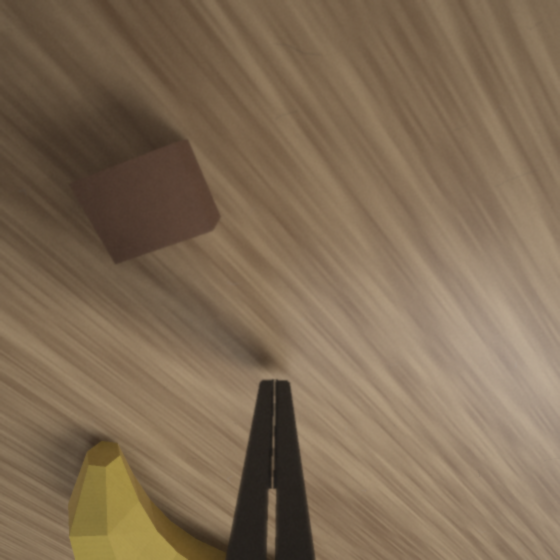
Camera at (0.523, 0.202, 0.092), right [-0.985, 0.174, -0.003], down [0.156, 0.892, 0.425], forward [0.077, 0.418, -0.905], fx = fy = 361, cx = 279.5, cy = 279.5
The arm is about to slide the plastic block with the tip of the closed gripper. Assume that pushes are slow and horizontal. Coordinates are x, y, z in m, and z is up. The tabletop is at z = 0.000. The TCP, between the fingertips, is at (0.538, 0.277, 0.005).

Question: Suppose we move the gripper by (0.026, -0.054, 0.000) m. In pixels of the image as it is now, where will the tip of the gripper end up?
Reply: (133, 233)

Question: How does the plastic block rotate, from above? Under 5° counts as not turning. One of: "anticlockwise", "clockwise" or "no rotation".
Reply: clockwise
